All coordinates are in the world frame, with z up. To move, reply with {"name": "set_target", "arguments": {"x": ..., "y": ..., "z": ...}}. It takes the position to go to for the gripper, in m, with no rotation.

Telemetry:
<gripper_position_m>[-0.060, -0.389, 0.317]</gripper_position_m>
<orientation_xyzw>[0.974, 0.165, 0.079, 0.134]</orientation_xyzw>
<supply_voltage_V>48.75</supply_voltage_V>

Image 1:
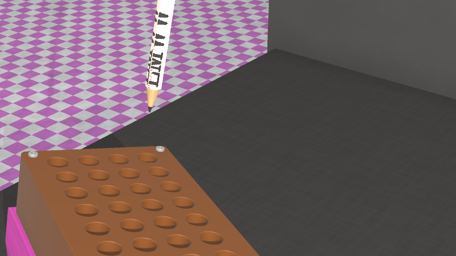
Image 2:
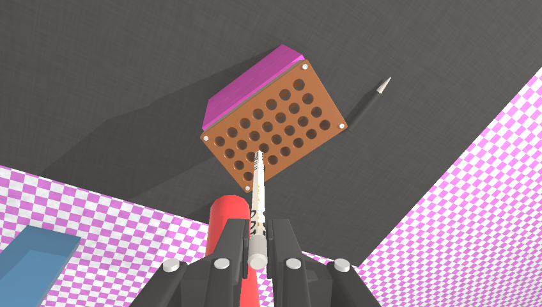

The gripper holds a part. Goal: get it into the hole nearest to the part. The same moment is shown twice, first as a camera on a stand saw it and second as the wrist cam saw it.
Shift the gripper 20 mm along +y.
{"name": "set_target", "arguments": {"x": -0.060, "y": -0.369, "z": 0.317}}
